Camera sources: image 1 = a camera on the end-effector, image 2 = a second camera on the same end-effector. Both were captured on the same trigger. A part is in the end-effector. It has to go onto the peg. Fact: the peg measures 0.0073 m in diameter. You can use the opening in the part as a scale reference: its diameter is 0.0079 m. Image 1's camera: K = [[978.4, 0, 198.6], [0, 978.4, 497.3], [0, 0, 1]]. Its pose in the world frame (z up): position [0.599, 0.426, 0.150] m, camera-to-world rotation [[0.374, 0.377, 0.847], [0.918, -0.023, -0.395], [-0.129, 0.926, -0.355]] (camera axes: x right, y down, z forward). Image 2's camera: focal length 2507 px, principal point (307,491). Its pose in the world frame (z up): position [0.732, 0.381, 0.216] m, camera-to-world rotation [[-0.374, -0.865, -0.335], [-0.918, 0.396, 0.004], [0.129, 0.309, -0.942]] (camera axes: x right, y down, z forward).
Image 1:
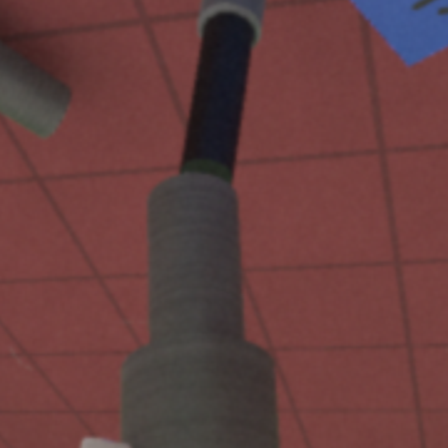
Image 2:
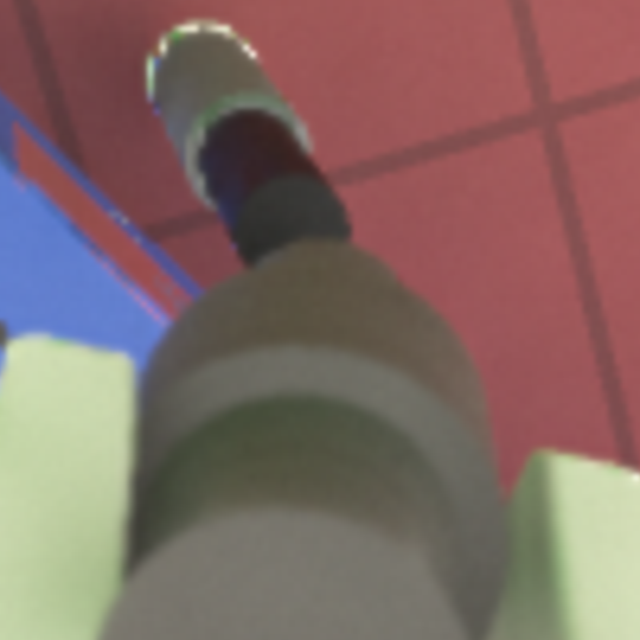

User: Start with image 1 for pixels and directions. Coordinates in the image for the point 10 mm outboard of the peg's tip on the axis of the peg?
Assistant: (196,240)
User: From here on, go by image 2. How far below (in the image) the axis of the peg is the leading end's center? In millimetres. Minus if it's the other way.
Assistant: 4.5
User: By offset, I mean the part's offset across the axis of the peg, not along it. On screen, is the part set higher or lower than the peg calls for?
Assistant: lower
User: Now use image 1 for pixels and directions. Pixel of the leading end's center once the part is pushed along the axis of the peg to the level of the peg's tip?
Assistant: (200,153)
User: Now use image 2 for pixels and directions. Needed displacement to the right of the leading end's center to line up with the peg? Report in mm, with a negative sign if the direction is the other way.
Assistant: -0.8
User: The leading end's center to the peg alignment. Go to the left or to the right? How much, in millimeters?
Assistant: left, 0.8 mm
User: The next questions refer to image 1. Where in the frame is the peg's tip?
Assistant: (206,177)
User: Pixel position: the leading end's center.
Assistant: (192,200)
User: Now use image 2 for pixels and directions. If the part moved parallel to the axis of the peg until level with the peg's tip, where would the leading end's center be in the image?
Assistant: (305,304)
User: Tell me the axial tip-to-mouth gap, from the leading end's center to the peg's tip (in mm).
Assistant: 7.4 mm
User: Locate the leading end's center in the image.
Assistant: (321,333)
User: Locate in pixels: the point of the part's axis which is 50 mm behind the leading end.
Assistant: (292,600)
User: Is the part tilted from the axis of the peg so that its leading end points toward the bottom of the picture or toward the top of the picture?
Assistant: down
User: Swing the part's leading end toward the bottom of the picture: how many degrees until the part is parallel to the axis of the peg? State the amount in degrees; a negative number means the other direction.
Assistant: -2.0
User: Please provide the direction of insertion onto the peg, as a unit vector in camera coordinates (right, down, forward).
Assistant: [-0.13, -0.31, 0.94]
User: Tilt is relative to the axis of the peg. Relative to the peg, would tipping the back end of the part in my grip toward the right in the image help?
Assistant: Yes
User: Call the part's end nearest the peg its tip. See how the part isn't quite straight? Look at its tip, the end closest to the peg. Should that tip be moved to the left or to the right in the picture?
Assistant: Left
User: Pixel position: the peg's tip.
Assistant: (292,233)
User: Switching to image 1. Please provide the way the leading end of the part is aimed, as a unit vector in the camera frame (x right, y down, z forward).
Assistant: [-0.03, -0.95, 0.33]
